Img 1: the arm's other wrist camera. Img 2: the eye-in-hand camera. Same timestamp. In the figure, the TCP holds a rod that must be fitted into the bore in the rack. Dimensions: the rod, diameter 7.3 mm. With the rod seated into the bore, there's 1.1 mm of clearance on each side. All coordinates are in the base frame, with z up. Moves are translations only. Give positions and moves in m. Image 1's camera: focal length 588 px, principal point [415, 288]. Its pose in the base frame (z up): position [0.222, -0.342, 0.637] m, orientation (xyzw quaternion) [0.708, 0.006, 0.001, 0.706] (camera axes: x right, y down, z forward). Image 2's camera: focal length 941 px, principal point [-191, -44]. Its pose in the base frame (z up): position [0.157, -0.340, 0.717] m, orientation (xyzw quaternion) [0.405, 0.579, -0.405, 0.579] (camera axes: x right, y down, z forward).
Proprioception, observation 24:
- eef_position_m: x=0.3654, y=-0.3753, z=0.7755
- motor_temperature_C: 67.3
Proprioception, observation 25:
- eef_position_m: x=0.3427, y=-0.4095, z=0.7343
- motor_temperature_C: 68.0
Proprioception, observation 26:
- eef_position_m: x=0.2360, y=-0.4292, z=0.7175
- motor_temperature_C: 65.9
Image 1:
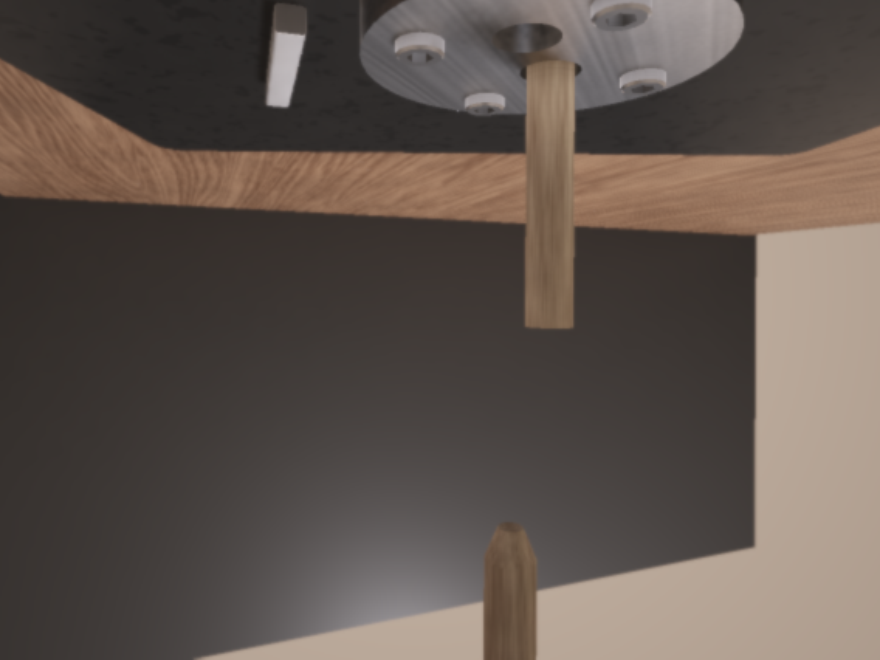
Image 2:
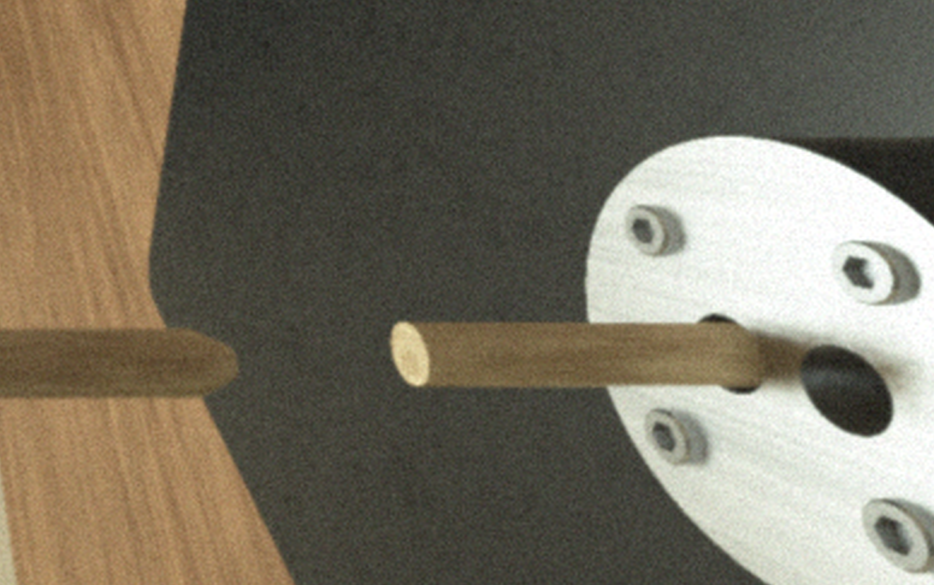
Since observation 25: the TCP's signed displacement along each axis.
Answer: x=-0.1067, y=-0.0197, z=-0.0168
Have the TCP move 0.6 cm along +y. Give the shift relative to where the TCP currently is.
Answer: x=0.0000, y=0.0060, z=0.0000
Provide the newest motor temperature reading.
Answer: 65.9 C
